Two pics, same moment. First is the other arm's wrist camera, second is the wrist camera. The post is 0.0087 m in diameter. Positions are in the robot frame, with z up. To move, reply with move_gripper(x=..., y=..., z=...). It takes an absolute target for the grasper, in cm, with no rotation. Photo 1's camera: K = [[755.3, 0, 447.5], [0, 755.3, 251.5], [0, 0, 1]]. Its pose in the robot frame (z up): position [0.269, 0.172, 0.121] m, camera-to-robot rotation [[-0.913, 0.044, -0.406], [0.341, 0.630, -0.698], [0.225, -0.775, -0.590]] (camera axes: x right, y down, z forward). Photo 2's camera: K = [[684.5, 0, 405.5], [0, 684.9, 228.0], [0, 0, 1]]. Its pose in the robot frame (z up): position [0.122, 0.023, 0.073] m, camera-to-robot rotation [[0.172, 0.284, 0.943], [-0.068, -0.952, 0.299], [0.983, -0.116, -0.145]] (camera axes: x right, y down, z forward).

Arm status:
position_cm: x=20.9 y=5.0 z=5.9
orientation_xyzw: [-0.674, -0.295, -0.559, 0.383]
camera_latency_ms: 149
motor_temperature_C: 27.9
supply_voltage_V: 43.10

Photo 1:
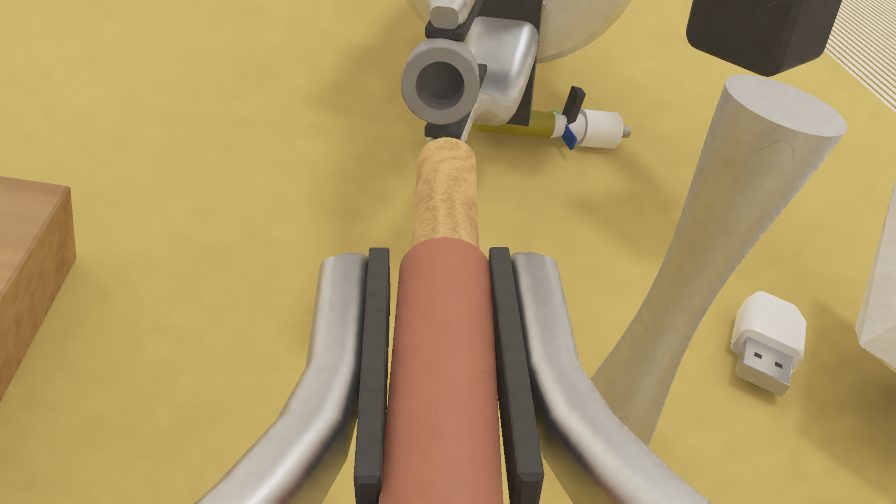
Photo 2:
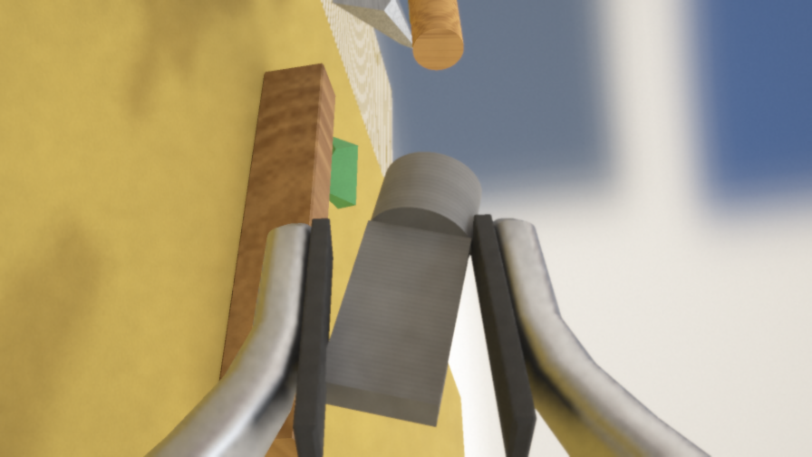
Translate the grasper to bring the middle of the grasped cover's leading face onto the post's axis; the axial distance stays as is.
move_gripper(x=20.8, y=5.0, z=6.2)

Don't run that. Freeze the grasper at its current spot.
move_gripper(x=20.9, y=5.0, z=5.9)
